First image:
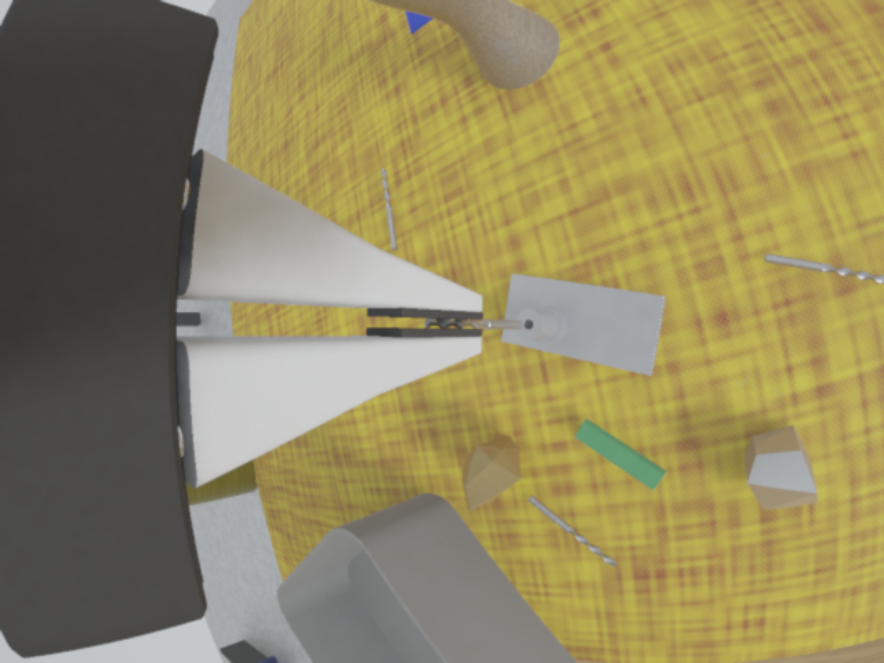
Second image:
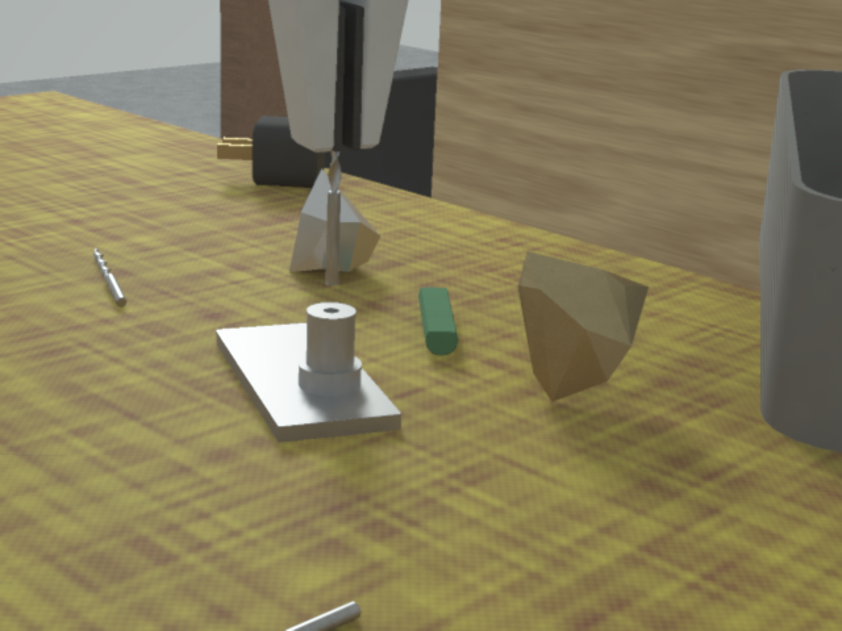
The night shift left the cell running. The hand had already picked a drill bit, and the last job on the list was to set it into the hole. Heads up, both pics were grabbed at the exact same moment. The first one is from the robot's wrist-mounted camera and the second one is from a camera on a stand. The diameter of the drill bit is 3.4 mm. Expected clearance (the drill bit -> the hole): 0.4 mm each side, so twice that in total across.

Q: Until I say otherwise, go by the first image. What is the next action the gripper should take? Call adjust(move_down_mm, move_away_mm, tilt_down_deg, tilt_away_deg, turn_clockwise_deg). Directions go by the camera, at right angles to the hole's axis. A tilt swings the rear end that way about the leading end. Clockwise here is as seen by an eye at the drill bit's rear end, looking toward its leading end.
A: adjust(-0.2, 0.2, 0, 0, 0)
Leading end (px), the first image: (520, 324)
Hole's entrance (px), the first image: (528, 324)
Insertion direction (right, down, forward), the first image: [0.62, 0.01, 0.79]
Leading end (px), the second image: (332, 283)
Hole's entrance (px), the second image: (331, 310)
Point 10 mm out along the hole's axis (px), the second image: (332, 274)
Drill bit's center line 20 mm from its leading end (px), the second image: (333, 210)
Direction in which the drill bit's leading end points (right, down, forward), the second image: [-0.04, 0.94, 0.33]
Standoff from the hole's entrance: 7.3 mm
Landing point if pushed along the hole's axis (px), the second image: (331, 310)
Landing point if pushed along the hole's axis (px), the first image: (529, 325)
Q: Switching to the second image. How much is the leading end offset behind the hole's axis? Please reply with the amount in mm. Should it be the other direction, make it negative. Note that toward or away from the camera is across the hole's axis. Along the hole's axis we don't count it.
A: +0.2
